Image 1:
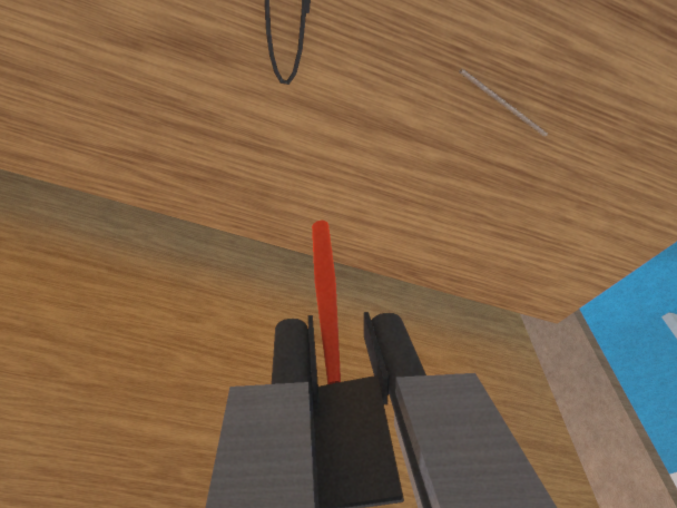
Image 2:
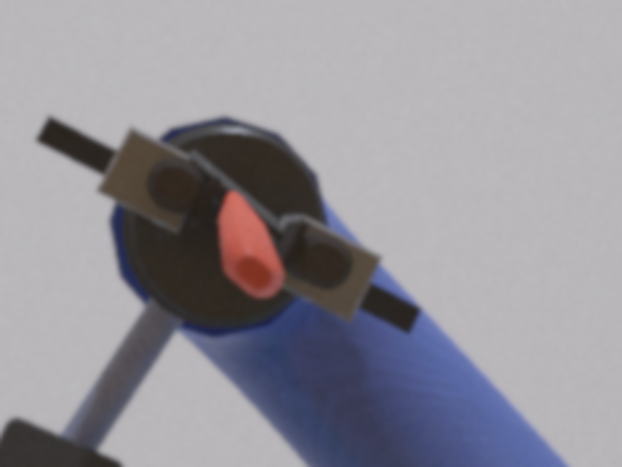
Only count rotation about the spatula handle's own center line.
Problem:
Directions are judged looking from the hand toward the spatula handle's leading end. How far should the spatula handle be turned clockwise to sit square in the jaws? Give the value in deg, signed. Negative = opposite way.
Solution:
12
